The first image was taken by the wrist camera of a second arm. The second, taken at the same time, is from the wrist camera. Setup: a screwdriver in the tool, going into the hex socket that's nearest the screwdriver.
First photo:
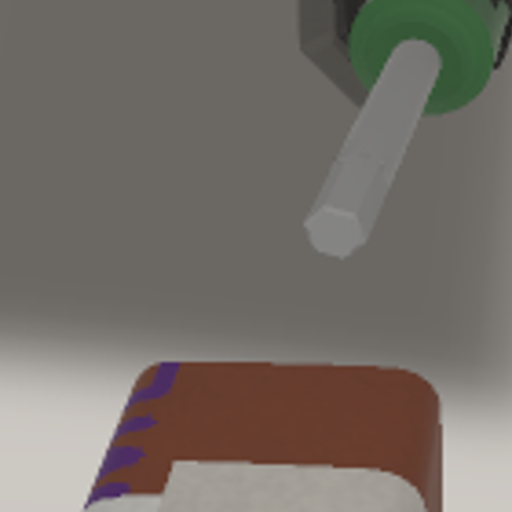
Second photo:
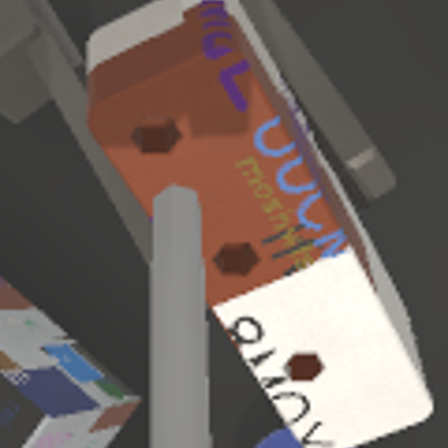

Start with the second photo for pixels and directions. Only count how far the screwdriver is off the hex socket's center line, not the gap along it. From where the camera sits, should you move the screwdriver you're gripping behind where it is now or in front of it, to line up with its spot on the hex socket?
Behind

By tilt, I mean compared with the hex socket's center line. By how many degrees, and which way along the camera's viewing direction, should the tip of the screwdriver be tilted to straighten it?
4° away from the camera

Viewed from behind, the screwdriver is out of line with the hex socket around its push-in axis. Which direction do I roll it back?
Counterclockwise

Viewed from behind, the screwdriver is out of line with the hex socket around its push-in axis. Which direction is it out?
Clockwise

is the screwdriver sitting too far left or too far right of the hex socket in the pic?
too far right

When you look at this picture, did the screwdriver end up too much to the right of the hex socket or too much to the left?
right

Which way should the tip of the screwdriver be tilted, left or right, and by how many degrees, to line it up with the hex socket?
Left, 2 degrees
